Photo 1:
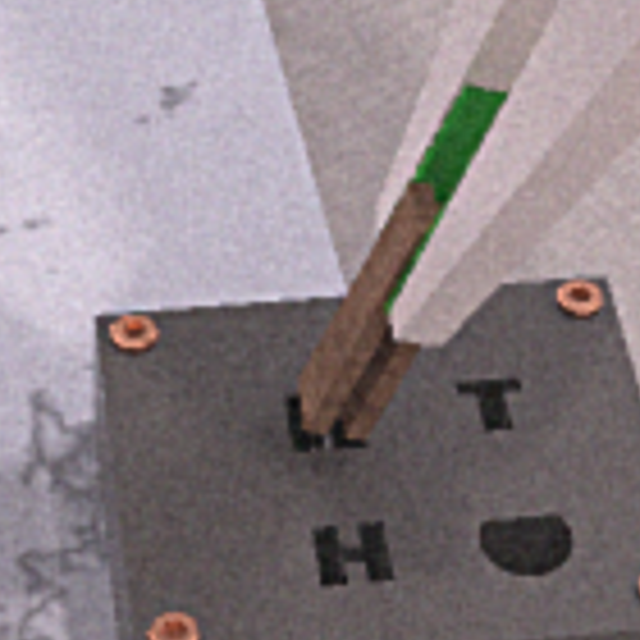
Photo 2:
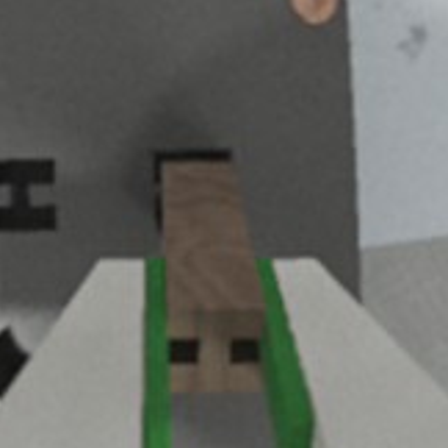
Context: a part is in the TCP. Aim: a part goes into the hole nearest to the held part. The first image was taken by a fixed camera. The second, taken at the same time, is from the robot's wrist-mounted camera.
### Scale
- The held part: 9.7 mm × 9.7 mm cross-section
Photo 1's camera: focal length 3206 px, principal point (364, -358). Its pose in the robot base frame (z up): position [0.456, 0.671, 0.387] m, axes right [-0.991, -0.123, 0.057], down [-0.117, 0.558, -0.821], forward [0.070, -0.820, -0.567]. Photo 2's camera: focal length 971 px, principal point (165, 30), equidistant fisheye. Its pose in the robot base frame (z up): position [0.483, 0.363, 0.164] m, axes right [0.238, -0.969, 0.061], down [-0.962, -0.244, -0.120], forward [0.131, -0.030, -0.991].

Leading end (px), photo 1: (332, 409)
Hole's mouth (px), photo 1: (326, 418)
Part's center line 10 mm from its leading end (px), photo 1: (357, 365)
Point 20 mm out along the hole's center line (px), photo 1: (333, 323)
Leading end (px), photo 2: (195, 195)
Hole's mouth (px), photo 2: (194, 189)
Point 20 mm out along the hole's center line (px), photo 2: (209, 196)
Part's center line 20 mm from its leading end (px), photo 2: (203, 254)
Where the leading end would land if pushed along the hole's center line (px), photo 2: (194, 194)
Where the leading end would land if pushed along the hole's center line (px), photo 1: (331, 418)
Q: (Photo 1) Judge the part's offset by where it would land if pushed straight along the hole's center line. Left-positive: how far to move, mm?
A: 0.7 mm
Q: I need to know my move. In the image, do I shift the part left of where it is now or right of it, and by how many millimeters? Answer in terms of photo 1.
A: Left of it, 0.7 mm
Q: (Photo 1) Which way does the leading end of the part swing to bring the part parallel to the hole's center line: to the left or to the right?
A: Right
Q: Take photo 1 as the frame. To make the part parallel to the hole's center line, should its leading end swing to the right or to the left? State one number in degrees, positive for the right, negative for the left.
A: 19
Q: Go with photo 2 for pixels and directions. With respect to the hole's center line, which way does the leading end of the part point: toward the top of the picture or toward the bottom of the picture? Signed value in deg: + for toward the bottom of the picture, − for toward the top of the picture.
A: -18
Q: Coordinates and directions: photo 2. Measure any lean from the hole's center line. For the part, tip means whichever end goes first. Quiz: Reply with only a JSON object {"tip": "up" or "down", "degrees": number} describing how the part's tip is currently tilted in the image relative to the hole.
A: {"tip": "up", "degrees": 18}
